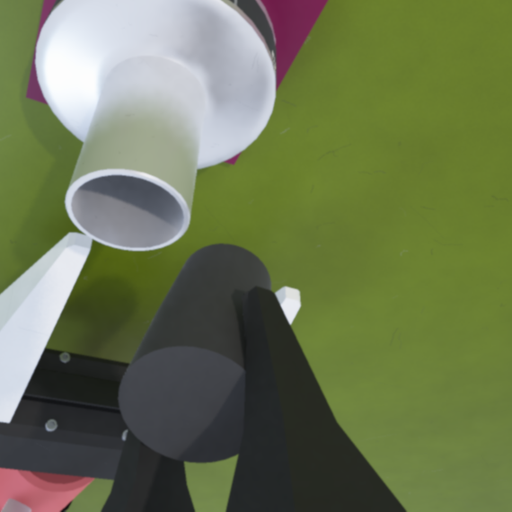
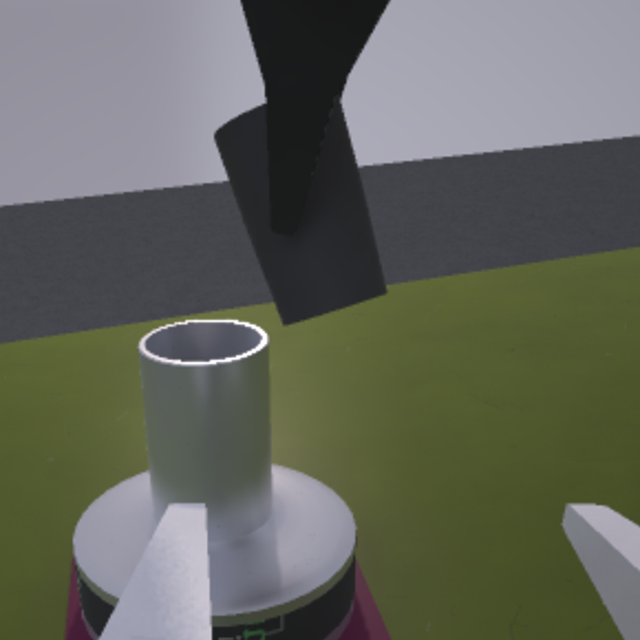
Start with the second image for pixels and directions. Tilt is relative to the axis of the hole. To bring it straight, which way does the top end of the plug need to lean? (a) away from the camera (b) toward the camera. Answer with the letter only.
b
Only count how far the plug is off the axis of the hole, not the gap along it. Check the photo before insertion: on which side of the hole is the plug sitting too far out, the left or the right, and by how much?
The right, 30 mm
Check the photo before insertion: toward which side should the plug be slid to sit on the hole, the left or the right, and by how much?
The left, 30 mm
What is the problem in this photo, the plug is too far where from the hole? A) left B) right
B
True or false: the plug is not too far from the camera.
True
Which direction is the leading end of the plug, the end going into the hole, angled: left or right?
right
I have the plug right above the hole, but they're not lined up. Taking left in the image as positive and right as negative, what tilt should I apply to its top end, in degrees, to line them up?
-16.1°
